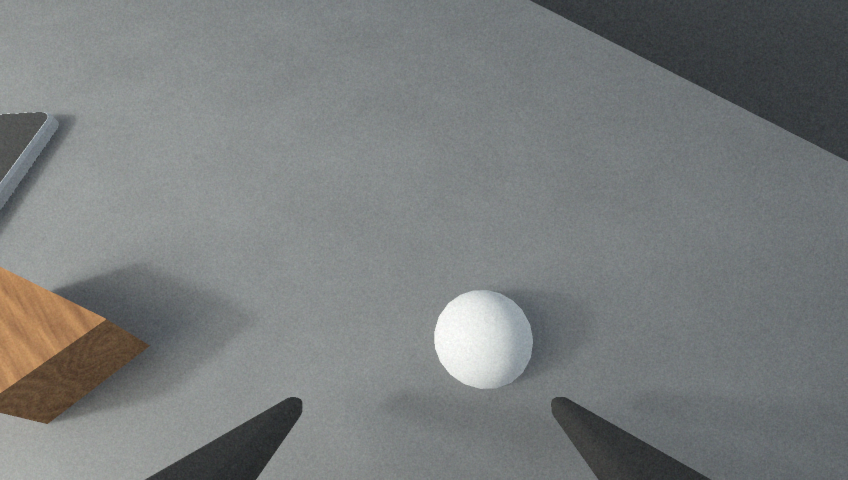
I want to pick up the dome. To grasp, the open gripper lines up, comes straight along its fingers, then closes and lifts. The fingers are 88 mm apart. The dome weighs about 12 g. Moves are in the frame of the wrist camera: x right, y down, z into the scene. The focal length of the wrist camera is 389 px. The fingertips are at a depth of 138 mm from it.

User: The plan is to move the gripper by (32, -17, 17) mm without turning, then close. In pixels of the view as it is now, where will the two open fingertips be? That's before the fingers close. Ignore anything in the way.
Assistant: (395, 345) and (616, 345)

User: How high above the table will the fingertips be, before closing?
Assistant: 13 mm

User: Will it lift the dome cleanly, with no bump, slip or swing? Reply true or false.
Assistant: false
